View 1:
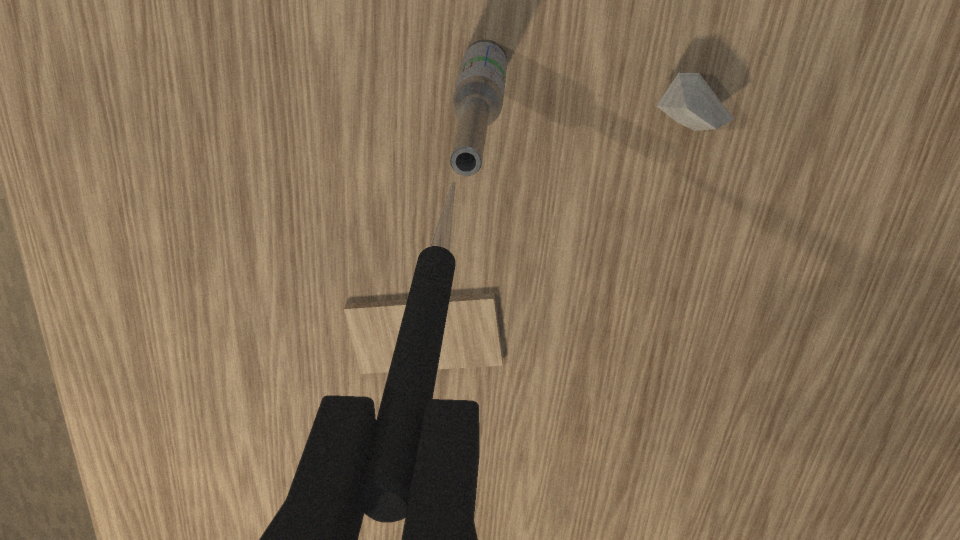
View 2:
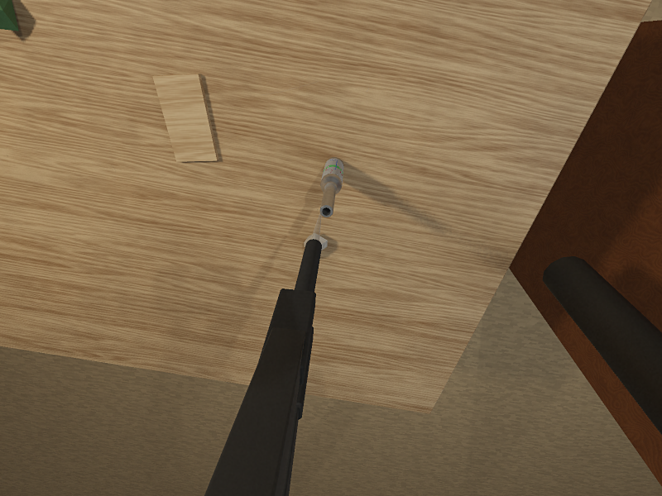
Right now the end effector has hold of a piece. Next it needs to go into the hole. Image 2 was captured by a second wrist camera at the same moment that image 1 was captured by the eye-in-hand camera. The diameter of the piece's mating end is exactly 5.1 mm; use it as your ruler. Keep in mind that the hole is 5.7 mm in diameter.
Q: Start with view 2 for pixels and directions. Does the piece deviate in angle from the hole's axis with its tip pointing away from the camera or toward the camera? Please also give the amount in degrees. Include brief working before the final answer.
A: Tip at (321, 212)
50 mm back along its center line: (312, 254)
If it were straight, that would be at (312, 254)
The difference has a component of 0.0 px away from the camera
At about 1.7 px/mm, that's 0.0 / 1.7 = 0.0 mm
Its tail end leans asin(0.0 / 50) = 0° that way
=> 0°
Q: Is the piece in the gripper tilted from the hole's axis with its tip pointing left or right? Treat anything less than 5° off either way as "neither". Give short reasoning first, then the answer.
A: Tip at (321, 212)
50 mm back along its center line: (312, 254)
If it were straight, that would be at (312, 254)
The difference has a component of 0.0 px left
At about 2.03 px/mm, that's 0.0 / 2.03 = 0.0 mm
Its tail end leans asin(0.0 / 50) = 0° that way
=> neither
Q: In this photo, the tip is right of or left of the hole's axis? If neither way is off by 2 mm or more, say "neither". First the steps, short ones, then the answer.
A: Tip at (321, 212), hole at (326, 211)
Gap along the axis ≈ 7.5 mm
Pushed straight in, it lands at (322, 207)
Its miss has a component of 5.1 px left
Scale that way ≈ 1.55 px/mm
Offset = 5.1 / 1.55 = 3.3 mm
=> Left
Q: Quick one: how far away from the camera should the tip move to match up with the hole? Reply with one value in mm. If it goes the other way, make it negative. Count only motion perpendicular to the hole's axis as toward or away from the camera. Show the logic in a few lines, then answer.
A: View 2: tip at (321, 212), hole at (326, 211)
View 1: tip at (453, 183), hole at (465, 162)
Let g be the gap along the axis, d the offset away from view 2's camera, and s the offset to the right in view 2
s ≈ -3.3 mm
In view 2 it looks 0.9 mm out along the axis: 0.42 g + 0.91 d + 0.02 s = 0.9
In view 1 it looks -2.2 mm across the axis (right is positive): 1.0 d - 0.08 s = -2.2
Solving: g = 7.6 mm, d = -2.5 mm
=> 2.5
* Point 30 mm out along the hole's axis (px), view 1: (456, 211)
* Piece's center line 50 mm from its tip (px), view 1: (432, 282)
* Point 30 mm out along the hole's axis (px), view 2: (322, 233)
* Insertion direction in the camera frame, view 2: [0.06, -0.51, 0.86]
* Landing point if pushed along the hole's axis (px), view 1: (455, 172)
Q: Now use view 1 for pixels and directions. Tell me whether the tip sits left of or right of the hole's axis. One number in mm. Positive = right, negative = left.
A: -2.1
